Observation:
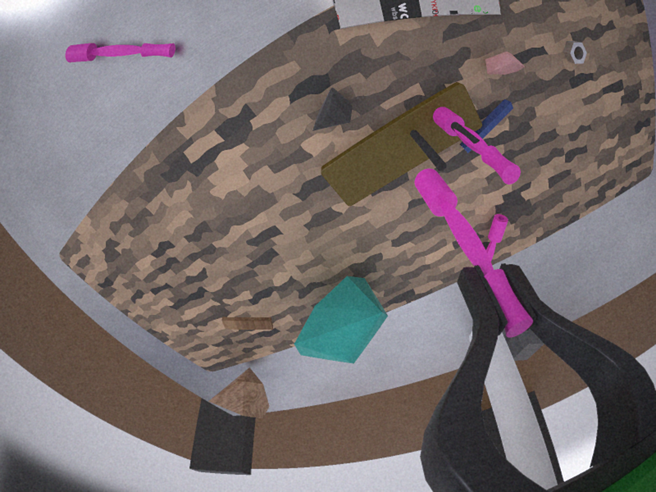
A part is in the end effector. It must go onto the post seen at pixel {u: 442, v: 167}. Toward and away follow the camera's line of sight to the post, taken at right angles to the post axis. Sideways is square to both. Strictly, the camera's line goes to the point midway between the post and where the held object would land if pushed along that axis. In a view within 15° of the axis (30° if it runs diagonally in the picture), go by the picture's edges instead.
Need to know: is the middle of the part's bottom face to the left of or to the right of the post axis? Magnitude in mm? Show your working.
Leading end at [426, 179], post at [442, 167]
Gap along the axis ≈ 5.5 mm
Pushed straight on, it lands at [423, 174]
Its miss has a component of 19.8 px to the left
Scale that way ≈ 1.97 px/mm
Offset = 19.8 / 1.97 = 10.1 mm
Answer: 10.1 mm left
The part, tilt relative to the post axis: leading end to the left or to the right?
Left
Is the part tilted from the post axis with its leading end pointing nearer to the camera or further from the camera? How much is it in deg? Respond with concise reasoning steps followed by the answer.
Leading end at [426, 179]
50 mm back along its center line: [474, 249]
If it were straight, that would be at [466, 245]
The difference has a component of 7.9 px further from the camera
At about 1.89 px/mm, that's 7.9 / 1.89 = 4.2 mm
Its tail end leans asin(4.2 / 50) = 5° that way, so its leading end points nearer to the camera
Answer: 5° nearer
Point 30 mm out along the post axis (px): [465, 197]
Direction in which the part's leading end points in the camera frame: [-0.11, -0.66, 0.75]
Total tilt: 5°
